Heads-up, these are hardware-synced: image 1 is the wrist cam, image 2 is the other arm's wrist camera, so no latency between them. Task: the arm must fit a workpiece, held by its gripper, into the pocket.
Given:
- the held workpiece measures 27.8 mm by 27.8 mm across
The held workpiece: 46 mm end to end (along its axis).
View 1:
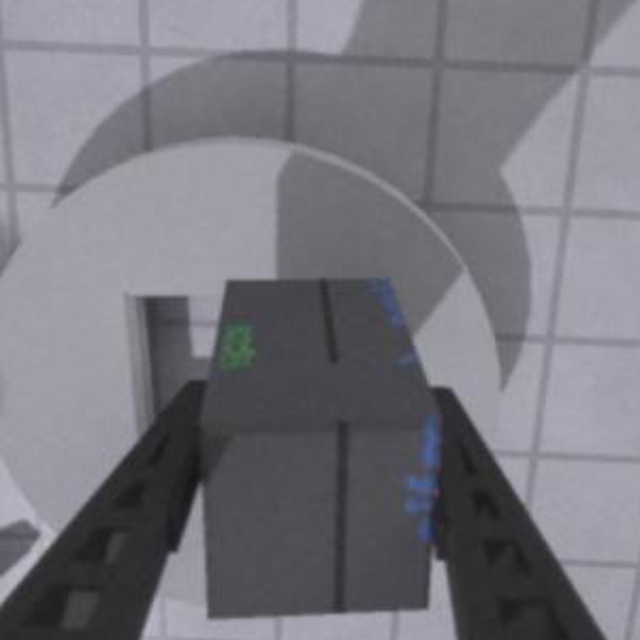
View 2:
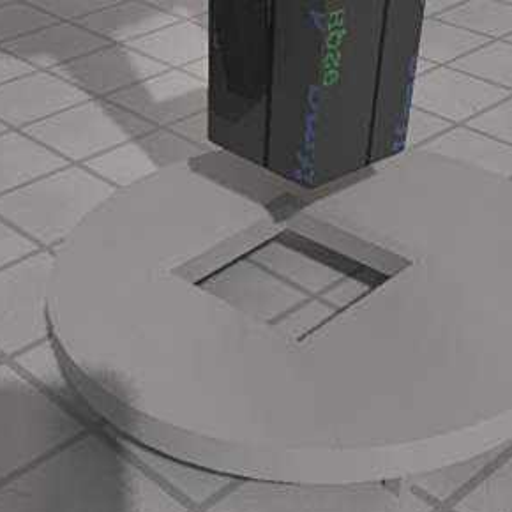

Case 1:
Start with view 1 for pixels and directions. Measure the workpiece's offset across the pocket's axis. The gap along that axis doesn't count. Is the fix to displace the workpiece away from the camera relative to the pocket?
Yes
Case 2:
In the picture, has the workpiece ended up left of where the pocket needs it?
No
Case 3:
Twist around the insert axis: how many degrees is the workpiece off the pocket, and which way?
2°, clockwise
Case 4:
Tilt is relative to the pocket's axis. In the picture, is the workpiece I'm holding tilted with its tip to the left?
Yes
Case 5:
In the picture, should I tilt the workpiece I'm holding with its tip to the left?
No
